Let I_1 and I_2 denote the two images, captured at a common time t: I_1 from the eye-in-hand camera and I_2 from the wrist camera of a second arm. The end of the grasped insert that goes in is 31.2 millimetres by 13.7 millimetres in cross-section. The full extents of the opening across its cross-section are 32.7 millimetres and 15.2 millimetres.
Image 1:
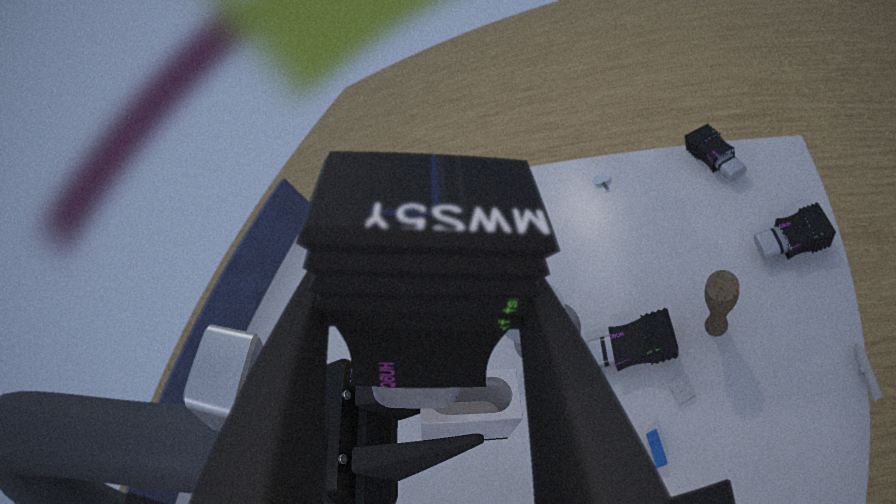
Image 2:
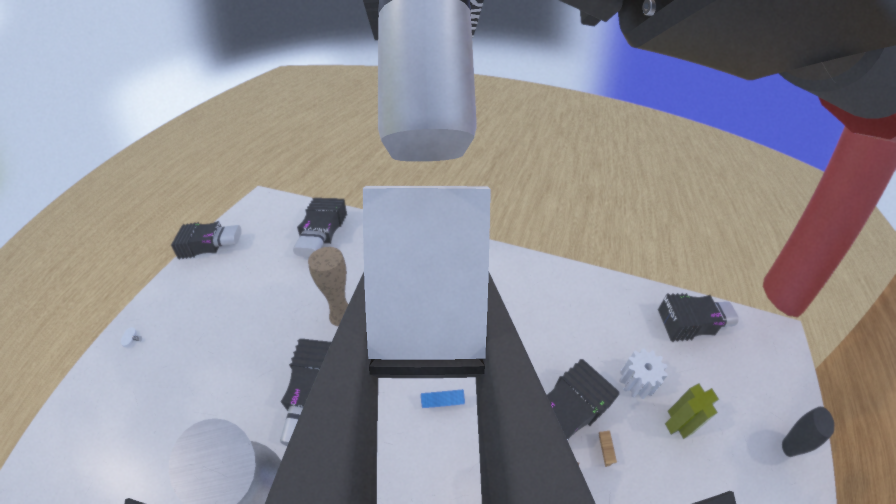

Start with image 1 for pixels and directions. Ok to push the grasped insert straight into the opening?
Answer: Not yet. Tilt the grasped insert's rear end 3° to the left and 3° nearer to the camera, pivoting on its leading end. Shift the grasped insert 20.7 mm to the right and 3.0 mm further from the camera. Then guide it straight in.

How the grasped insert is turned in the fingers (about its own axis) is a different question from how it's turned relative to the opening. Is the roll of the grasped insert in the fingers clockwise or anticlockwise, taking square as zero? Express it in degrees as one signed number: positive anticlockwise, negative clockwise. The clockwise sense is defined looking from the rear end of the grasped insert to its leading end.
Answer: 0

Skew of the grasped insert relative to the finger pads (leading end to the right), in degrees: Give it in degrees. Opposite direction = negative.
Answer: -3
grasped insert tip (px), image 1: (415, 392)
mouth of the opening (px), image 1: (470, 395)
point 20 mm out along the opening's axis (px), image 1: (476, 375)
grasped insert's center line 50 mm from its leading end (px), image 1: (420, 316)
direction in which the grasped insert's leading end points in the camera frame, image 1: [-0.10, 0.69, 0.71]
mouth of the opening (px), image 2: (426, 187)
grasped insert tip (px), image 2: (427, 149)
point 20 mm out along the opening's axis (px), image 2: (427, 97)
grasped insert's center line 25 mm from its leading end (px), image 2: (424, 13)
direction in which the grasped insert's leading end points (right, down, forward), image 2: [0.03, 0.99, 0.10]
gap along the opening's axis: 6.0 mm
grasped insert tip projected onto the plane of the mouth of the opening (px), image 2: (427, 185)
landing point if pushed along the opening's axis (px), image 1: (416, 397)
